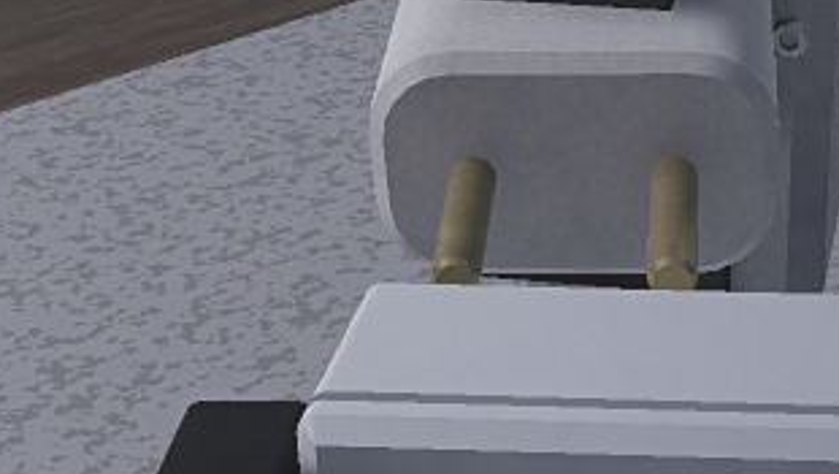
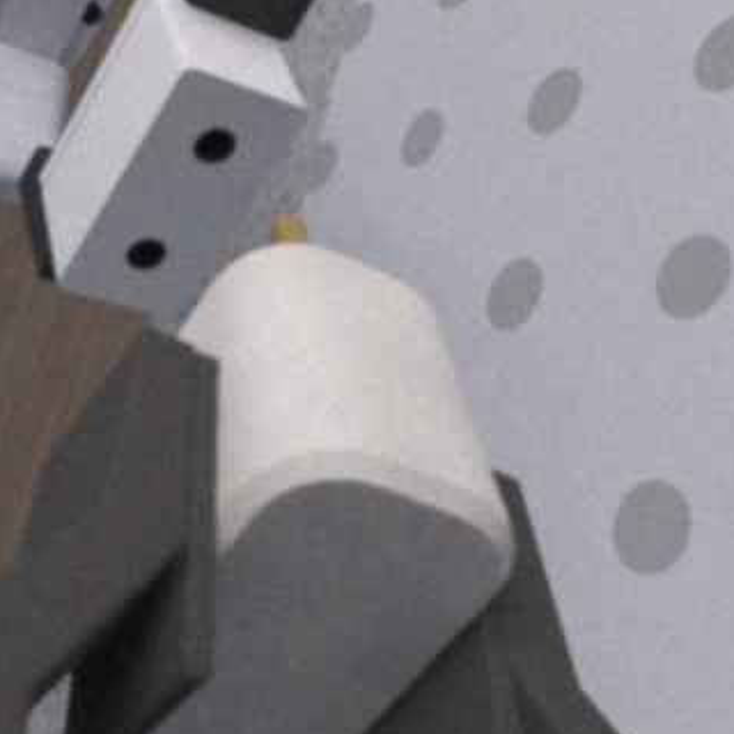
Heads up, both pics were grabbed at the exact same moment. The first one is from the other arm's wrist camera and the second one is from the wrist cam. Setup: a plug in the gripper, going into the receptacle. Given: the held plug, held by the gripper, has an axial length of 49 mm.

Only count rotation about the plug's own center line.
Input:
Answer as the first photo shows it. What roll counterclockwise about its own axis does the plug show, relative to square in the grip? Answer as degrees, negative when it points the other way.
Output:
0
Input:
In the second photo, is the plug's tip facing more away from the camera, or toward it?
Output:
away
